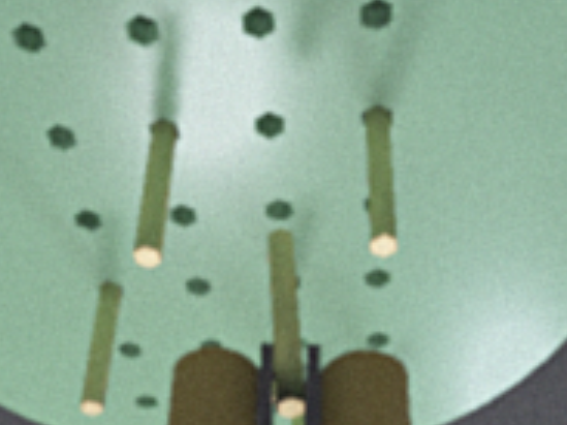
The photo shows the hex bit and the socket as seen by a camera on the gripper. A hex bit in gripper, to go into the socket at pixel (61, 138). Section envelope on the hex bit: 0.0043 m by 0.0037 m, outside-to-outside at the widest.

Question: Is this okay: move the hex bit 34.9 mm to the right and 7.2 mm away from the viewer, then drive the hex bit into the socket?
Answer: Not yet. That move goes the wrong way. Tilt the hex bit's tail end 3 degrees to the left and 4 degrees away from the viewer, pivoting on its tip. Roll it 5 degrees anticlockwise, as seen from its tail end. Move the hex bit 34.9 mm to the left and 7.2 mm away from the viewer. Then guide it straight in.
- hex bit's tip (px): (280, 237)
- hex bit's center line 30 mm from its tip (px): (290, 391)
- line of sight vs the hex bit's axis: 40 degrees
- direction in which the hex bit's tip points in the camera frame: [-0.04, -0.79, 0.61]
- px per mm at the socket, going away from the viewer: 5.0
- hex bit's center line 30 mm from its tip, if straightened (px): (275, 401)
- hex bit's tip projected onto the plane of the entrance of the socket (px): (283, 139)
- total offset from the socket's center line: 35.6 mm
